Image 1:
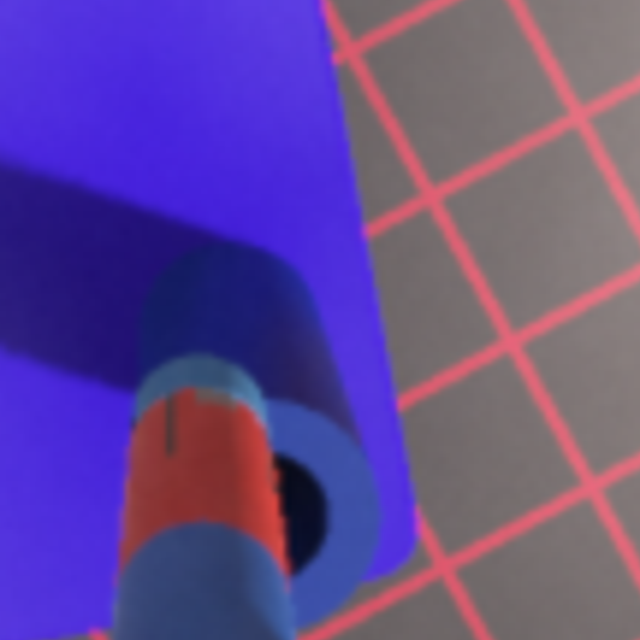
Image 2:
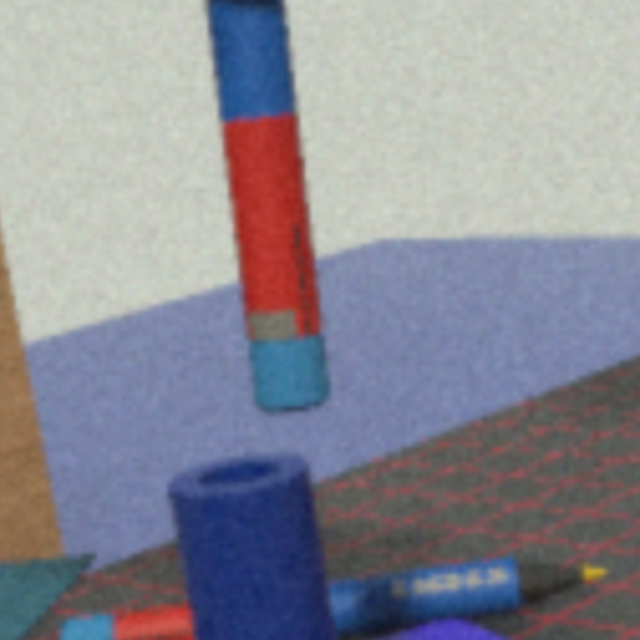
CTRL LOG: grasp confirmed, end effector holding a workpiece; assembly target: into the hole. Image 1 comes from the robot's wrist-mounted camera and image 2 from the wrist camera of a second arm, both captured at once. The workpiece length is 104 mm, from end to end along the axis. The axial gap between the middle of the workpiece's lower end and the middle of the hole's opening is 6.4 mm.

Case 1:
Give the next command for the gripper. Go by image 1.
Swing the workpiece's back end 3 degrees away from the viewer, pivoting on its leading end. Shift the workpiece 3.9 mm to the right and 11.1 mm away from the viewer. Then push it straight in.
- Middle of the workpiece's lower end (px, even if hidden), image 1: [199, 419]
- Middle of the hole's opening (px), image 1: [261, 517]
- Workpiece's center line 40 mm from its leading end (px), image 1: [202, 608]
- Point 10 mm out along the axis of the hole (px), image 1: [269, 566]
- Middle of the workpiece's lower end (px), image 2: [293, 406]
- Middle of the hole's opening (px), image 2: [238, 473]
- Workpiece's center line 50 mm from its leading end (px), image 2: [250, 43]
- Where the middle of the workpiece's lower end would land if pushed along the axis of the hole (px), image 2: [300, 450]
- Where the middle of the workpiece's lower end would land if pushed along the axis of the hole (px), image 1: [196, 393]

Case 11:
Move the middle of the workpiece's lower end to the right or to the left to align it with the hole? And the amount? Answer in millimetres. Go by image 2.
Left, 9.2 mm

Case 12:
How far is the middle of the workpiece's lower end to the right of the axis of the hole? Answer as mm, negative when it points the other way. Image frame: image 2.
9.2

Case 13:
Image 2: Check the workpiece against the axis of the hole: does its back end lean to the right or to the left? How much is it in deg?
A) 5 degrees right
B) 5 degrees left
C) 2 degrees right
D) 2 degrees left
C

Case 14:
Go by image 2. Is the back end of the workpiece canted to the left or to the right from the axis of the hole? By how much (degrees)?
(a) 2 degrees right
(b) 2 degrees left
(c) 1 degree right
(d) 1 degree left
a
